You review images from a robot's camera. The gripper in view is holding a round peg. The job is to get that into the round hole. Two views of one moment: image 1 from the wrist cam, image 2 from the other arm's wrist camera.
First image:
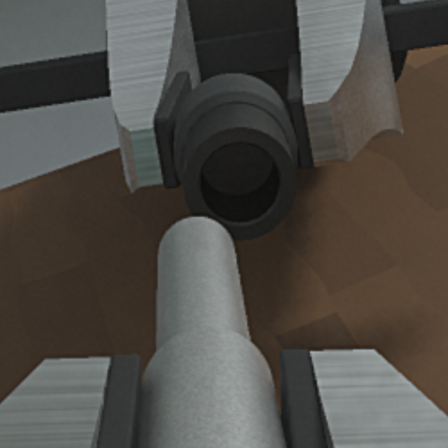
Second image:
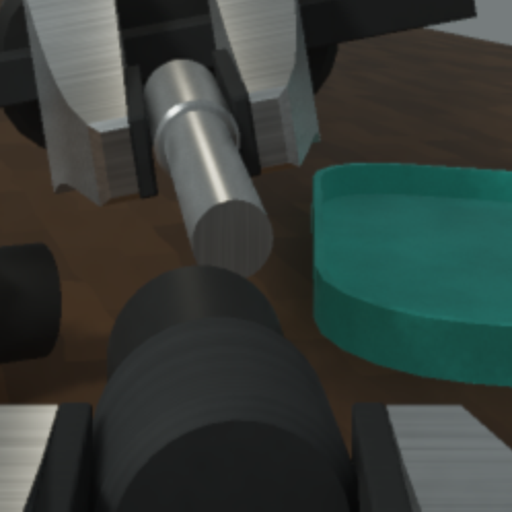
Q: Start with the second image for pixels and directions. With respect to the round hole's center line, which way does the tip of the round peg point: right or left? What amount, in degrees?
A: Right, 1°

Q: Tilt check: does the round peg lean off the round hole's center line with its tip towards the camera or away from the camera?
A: Away

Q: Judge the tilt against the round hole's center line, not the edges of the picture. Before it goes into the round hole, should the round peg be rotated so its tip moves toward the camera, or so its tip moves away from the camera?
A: It should be rotated so its tip moves toward the camera.

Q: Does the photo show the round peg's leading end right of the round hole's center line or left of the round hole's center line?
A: Right

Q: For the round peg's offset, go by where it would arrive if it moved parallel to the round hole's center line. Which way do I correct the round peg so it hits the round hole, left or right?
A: left

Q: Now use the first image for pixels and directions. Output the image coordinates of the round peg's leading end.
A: (196, 255)

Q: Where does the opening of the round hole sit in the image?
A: (240, 184)

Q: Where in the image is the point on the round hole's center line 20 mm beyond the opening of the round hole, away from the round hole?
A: (248, 247)

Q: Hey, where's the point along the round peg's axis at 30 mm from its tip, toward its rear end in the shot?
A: (207, 401)

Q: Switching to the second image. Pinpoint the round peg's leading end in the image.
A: (232, 240)

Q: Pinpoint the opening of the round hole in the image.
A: (195, 354)

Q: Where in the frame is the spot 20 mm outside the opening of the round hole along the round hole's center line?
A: (176, 255)

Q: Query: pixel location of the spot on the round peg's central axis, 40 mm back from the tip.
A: (187, 114)

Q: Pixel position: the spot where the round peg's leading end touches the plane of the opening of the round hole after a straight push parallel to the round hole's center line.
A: (264, 341)

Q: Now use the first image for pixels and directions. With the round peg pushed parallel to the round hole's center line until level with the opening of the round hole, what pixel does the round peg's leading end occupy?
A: (195, 186)

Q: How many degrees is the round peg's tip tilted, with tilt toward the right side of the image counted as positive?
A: -2°

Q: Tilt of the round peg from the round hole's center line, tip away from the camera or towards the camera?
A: Away
